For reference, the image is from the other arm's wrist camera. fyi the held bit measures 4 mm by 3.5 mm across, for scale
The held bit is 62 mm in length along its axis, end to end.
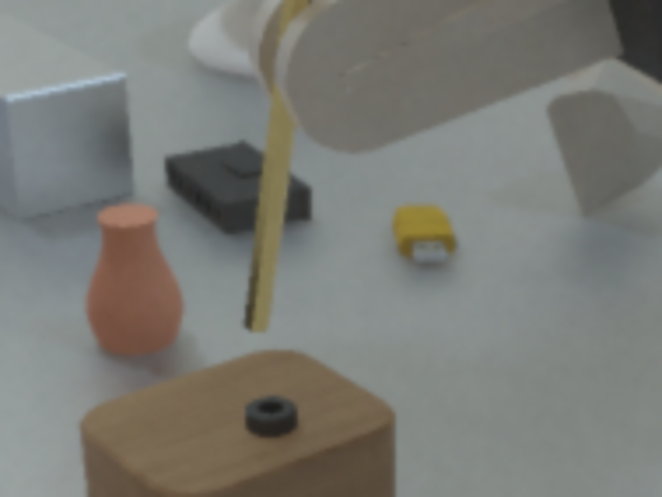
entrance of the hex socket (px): (270, 407)
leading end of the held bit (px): (256, 327)
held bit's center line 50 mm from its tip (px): (293, 35)
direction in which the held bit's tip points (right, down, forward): [-0.17, 0.79, 0.59]
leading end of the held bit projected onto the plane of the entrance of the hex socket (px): (260, 425)
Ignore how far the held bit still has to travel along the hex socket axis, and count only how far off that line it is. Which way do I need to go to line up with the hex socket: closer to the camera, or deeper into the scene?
Deeper into the scene.
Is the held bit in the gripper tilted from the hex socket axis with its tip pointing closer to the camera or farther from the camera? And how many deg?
farther, 10°
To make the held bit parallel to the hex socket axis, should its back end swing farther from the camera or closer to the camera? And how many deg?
farther, 10°
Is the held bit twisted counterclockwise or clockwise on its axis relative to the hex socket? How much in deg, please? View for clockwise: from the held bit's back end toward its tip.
Can't tell exactly from this view: probably between 57° clockwise and 5° counterclockwise. A closer look or another angle would help.
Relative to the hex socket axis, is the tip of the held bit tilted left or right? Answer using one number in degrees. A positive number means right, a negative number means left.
-8
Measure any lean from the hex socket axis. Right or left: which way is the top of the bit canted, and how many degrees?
Right, 8 degrees
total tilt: 13°
